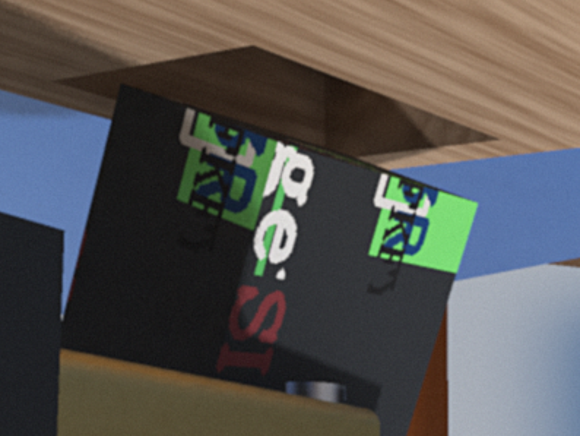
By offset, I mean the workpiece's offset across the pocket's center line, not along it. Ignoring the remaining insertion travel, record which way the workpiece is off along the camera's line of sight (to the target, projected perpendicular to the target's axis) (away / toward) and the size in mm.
Toward, 2 mm

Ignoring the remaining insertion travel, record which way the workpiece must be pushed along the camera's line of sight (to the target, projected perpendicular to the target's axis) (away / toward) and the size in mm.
Away, 2 mm

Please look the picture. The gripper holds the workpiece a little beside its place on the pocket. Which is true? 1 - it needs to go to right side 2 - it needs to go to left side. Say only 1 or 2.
2

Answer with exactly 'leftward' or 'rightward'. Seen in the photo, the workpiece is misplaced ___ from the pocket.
rightward

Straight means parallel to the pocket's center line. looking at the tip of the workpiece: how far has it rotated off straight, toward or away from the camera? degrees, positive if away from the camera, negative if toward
-14°

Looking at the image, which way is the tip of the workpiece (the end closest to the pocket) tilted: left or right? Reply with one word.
right

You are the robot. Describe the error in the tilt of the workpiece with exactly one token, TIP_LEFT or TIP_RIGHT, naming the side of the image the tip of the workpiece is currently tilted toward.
TIP_RIGHT

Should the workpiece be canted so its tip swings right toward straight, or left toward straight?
Left
